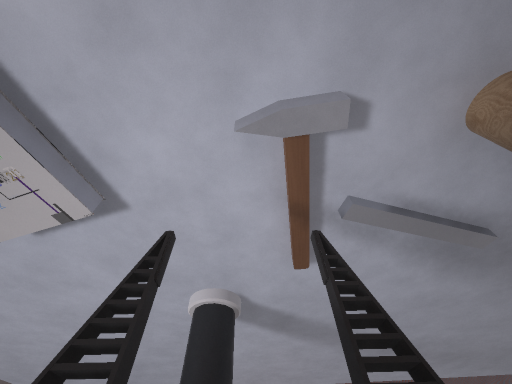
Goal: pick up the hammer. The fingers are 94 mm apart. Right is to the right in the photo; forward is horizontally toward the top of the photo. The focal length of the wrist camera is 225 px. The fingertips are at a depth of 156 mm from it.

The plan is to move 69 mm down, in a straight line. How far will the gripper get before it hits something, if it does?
All the way

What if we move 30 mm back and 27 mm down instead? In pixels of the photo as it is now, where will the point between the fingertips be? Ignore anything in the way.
(245, 233)

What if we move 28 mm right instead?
(284, 233)

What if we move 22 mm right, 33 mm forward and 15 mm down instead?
(276, 181)
